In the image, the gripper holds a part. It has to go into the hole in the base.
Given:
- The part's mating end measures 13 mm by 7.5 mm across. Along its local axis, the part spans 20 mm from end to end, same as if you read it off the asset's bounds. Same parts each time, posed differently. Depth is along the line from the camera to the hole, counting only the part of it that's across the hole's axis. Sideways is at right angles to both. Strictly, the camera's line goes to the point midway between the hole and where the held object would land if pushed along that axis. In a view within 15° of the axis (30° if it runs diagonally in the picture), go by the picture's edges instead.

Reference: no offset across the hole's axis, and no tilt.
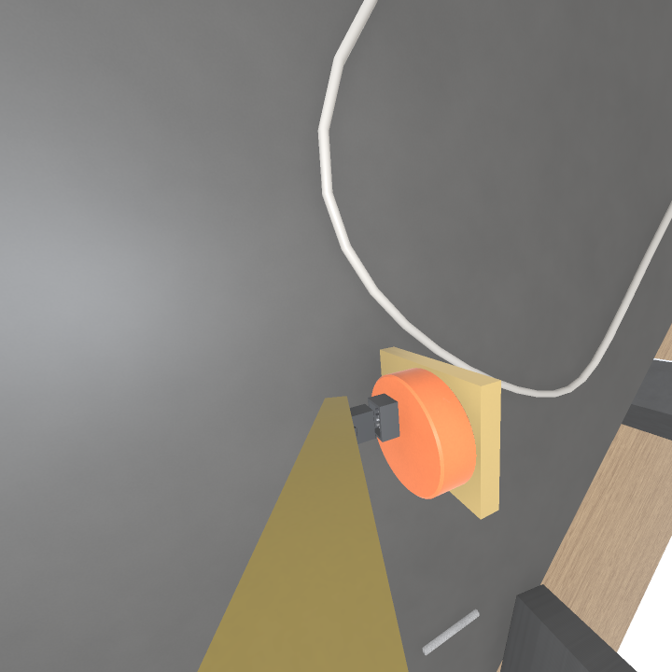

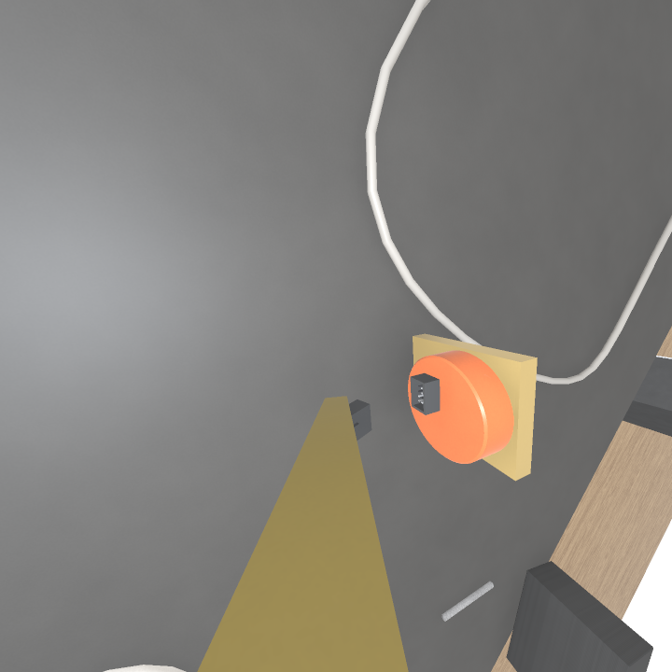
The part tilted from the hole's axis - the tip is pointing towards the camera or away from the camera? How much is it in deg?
away, 18.2°
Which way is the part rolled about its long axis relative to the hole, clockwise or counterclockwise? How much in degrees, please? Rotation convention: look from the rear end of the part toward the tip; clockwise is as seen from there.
clockwise, 1.8°
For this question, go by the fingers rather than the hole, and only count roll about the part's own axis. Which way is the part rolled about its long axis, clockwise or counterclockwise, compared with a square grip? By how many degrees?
clockwise, 2.3°
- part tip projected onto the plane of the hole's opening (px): [417, 398]
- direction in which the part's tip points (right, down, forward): [0.73, -0.23, 0.65]

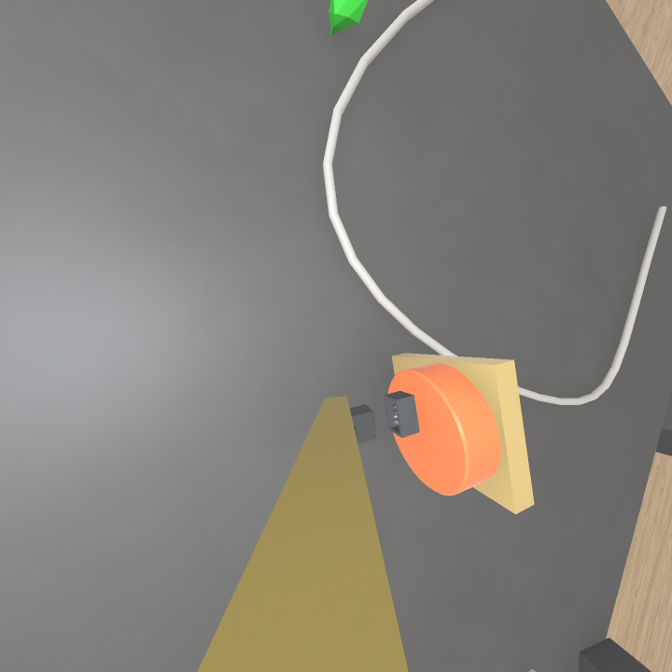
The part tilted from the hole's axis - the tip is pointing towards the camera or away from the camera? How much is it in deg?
towards, 1.1°
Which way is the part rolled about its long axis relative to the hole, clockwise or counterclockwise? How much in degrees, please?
clockwise, 9.5°
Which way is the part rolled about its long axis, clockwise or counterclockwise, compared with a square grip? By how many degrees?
0.0°
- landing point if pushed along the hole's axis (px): [389, 415]
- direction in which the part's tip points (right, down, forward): [0.94, -0.16, 0.31]

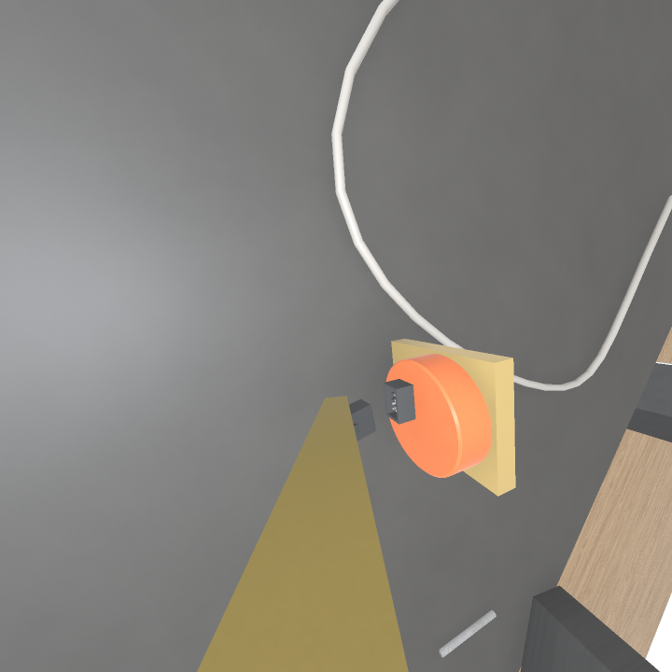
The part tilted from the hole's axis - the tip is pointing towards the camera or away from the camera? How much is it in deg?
away, 3.1°
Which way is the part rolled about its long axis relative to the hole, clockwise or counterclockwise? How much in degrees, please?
clockwise, 2.4°
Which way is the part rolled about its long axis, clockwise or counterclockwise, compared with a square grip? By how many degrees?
counterclockwise, 0.4°
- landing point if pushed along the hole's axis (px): [391, 407]
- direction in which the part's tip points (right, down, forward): [0.86, -0.28, 0.42]

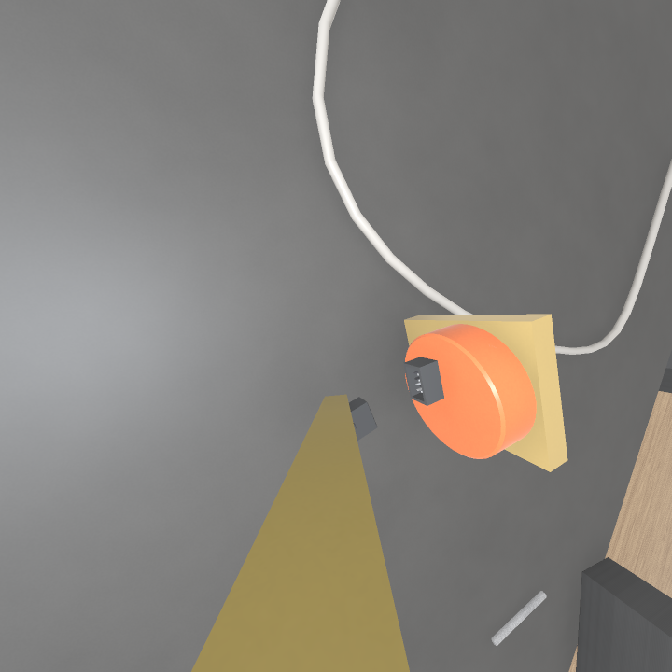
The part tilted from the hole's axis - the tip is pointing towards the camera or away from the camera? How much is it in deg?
towards, 4.5°
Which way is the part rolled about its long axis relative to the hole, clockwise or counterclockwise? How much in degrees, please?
clockwise, 1.1°
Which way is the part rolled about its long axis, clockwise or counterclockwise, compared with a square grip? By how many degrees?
counterclockwise, 3.3°
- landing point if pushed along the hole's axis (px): [403, 396]
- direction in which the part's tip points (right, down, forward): [0.86, -0.43, 0.28]

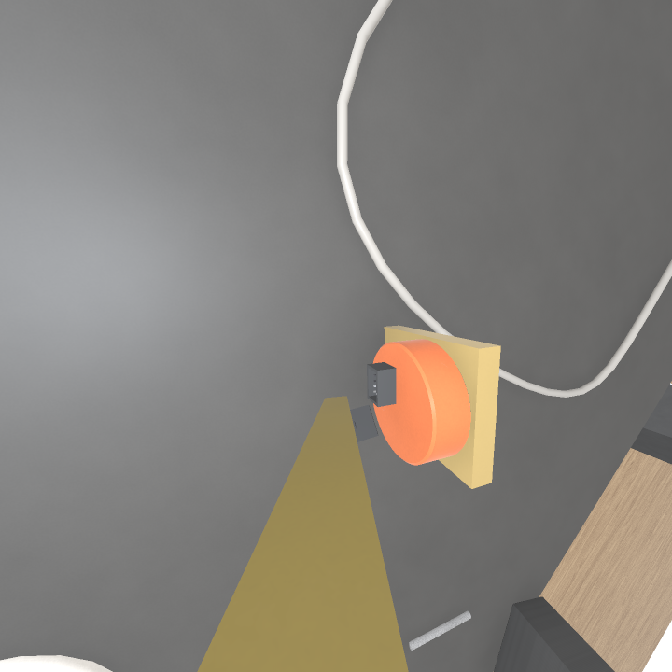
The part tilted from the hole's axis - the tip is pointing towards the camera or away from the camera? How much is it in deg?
away, 1.3°
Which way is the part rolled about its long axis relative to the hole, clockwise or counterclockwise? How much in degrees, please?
counterclockwise, 30.9°
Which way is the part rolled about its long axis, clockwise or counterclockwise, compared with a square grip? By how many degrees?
counterclockwise, 30.9°
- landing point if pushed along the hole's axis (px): [375, 419]
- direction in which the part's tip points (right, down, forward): [0.93, -0.16, 0.33]

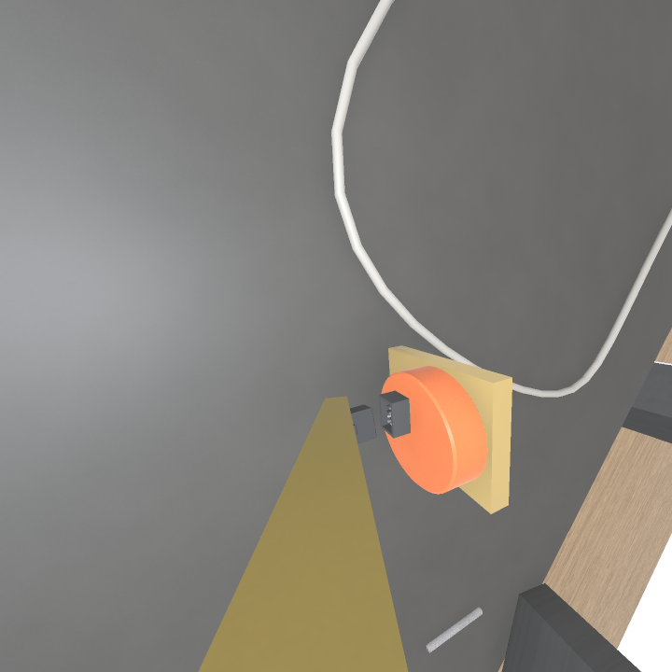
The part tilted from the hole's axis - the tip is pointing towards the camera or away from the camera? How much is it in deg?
towards, 0.3°
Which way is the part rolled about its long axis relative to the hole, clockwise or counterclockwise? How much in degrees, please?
counterclockwise, 11.6°
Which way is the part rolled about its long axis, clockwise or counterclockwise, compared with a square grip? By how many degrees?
counterclockwise, 11.6°
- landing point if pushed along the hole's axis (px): [386, 416]
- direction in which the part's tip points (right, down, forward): [0.93, -0.16, 0.33]
